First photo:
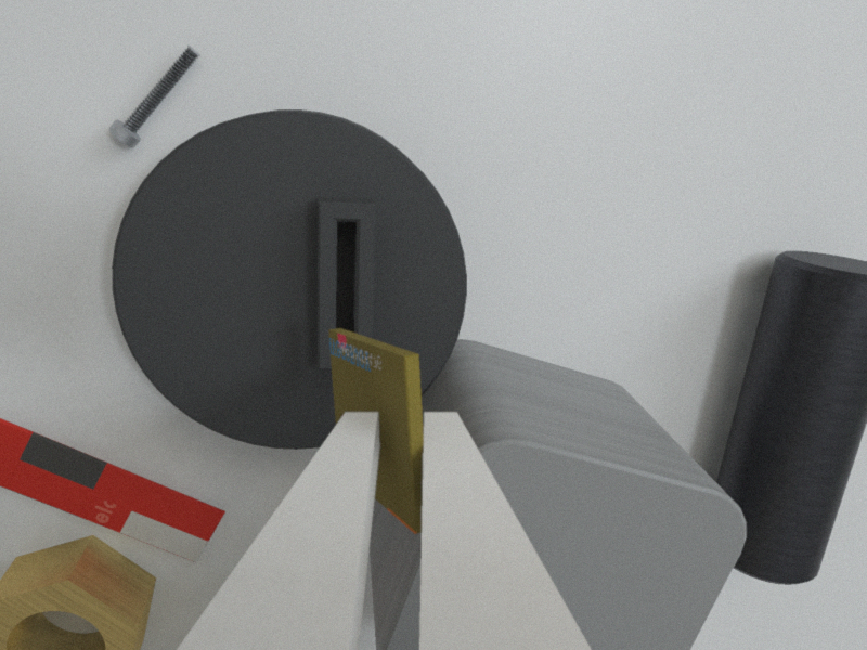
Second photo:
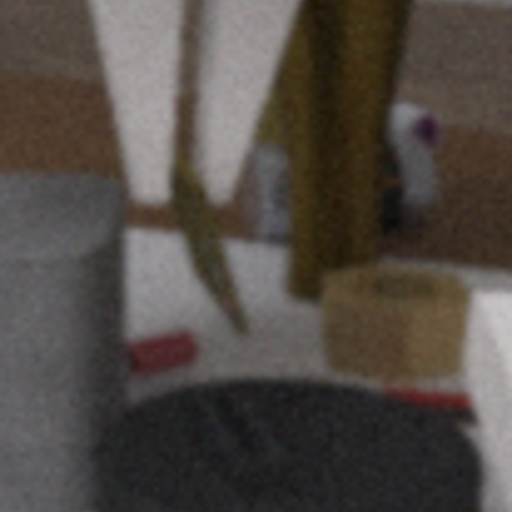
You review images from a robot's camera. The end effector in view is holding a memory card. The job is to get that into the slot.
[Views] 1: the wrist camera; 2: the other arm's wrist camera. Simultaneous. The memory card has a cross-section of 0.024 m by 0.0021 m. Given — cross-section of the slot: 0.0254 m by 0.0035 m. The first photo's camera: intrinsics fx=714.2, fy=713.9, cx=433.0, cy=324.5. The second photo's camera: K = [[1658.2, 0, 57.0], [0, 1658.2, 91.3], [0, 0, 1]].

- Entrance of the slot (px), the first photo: [345, 289]
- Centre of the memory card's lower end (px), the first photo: [339, 398]
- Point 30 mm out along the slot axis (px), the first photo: [347, 342]
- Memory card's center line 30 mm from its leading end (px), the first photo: [411, 441]
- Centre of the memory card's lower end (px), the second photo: [221, 302]
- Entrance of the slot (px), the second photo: [238, 421]
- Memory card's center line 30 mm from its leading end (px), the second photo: [178, 164]
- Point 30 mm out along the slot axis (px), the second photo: [238, 256]
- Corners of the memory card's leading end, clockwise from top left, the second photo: [194, 274], [204, 270], [250, 333], [239, 337]
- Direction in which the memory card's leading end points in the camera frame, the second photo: [0.29, 0.86, 0.43]
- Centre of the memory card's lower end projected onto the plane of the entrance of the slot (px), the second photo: [221, 390]
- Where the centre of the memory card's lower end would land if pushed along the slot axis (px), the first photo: [339, 363]

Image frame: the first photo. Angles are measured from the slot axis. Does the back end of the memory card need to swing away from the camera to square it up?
Yes

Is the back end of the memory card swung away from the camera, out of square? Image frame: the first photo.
No

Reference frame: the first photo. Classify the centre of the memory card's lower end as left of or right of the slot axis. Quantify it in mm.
Left, 1.4 mm

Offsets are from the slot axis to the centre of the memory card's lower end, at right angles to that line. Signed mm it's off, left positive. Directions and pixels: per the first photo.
1.4 mm

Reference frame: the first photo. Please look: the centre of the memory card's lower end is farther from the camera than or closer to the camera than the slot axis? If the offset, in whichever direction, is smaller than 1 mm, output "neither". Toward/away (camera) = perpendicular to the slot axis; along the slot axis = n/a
Farther

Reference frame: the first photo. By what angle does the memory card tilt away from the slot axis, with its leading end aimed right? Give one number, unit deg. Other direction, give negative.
-19

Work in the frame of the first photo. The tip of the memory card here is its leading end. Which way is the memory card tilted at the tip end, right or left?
Left

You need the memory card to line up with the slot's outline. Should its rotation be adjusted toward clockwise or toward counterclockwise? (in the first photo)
It should be adjusted toward clockwise.

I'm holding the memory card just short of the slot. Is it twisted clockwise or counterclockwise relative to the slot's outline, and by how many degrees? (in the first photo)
Counterclockwise, 3 degrees.

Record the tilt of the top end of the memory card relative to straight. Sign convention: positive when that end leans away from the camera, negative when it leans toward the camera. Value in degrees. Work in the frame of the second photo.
-16°
